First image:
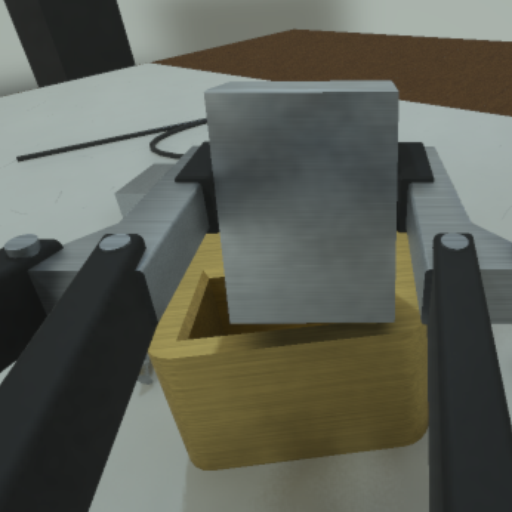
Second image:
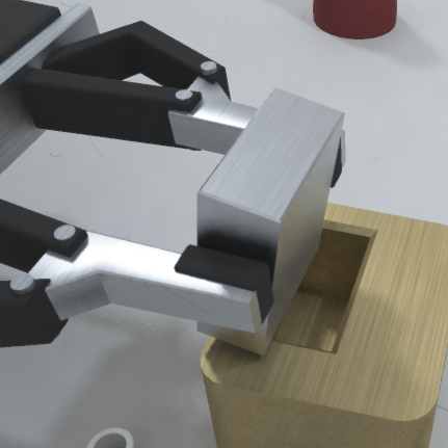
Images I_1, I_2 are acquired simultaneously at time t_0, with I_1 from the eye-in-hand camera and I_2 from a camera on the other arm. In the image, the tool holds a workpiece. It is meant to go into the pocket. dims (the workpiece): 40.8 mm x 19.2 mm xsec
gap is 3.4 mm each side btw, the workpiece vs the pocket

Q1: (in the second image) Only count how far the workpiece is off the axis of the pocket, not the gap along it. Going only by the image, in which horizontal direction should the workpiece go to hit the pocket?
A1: Rightward

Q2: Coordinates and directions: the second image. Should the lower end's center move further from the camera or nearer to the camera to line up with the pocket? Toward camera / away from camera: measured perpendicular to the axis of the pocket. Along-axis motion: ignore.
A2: Further

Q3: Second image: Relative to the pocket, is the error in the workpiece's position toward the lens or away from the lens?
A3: Toward the lens

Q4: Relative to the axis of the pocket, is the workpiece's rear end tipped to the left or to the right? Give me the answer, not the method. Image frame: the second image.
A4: Right

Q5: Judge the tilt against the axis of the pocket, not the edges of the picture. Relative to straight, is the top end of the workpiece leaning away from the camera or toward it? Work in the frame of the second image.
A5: It leans 7 degrees toward the camera.

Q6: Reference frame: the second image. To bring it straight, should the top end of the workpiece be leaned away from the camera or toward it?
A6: Lean it 7 degrees away from the camera.

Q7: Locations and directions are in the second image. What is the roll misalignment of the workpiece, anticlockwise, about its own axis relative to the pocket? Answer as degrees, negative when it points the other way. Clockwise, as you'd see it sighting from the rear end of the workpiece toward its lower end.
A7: -4

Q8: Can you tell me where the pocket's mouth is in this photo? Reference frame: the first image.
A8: [279, 292]

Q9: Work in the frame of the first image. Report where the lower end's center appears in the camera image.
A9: [316, 303]

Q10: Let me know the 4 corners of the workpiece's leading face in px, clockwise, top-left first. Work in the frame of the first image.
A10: [250, 285], [388, 284], [392, 322], [233, 324]

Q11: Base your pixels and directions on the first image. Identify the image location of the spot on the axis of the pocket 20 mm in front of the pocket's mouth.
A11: [268, 236]

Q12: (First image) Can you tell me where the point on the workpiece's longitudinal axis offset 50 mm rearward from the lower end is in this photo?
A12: [308, 118]

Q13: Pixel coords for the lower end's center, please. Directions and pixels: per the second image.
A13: [261, 287]

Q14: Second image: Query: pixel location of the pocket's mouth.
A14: [311, 277]

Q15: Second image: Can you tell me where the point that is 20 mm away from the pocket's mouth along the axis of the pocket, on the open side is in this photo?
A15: [310, 231]

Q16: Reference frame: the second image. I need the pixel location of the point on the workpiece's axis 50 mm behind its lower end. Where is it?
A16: [275, 170]

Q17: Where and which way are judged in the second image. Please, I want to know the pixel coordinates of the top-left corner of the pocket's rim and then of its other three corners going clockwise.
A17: [295, 218], [370, 232], [331, 347], [242, 329]

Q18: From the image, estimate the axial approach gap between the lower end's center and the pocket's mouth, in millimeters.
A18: 4.6 mm

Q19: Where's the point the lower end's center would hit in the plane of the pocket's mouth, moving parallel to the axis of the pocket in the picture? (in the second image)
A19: [262, 298]

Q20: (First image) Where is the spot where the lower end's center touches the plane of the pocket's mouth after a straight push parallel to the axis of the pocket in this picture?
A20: [318, 315]

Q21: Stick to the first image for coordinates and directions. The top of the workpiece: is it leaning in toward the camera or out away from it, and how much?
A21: Out away from the camera, 8 degrees

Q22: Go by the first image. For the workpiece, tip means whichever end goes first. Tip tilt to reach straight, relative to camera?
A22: 8° away from the camera.
